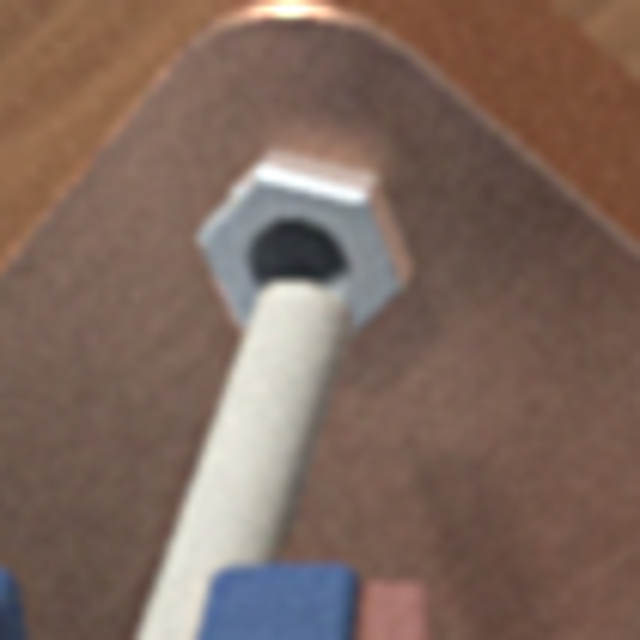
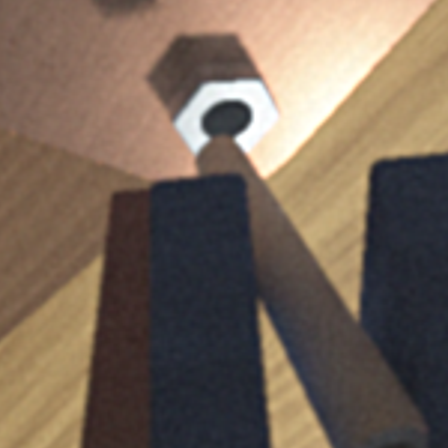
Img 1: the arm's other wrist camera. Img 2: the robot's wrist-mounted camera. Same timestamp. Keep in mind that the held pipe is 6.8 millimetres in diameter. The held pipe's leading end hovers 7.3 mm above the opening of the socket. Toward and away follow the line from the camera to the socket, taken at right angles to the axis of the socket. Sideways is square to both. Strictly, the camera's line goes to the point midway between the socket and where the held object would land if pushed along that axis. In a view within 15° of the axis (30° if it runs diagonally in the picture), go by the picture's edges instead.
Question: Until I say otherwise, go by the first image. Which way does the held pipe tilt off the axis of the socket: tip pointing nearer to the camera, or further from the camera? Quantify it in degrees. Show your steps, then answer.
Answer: Tip at [306, 314]
10 mm back along its center line: [268, 430]
If it were straight, that would be at [265, 386]
The difference has a component of 43.9 px further from the camera
At about 12.55 px/mm, that's 43.9 / 12.55 = 3.5 mm
Its back end leans asin(3.5 / 10) = 20° that way, so its tip points nearer to the camera
=> 20° nearer
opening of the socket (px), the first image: [298, 265]
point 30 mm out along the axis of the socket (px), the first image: [158, 492]
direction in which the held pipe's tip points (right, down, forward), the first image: [0.18, -0.75, 0.63]
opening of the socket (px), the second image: [227, 119]
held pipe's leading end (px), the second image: [220, 160]
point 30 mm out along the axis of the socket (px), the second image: [286, 292]
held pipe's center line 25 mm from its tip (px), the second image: [268, 245]
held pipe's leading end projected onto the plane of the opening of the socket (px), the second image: [208, 123]
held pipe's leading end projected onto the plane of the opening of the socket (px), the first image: [333, 267]
